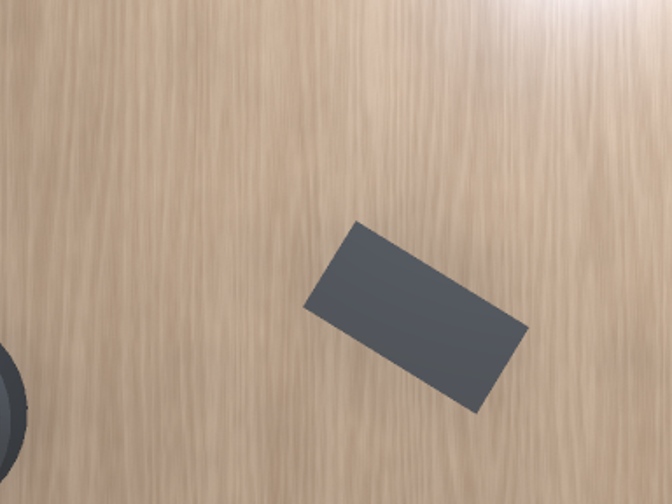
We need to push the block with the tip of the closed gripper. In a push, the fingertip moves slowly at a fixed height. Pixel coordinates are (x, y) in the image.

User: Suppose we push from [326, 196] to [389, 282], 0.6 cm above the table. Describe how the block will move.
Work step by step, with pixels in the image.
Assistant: In the image, it goes mostly down.
The center of mass is at [412, 314].
The push's line passes through the center of mass.
Pushing down, through the center of mass, slides it with almost no turn.
Answer: It slides along with almost no turn.
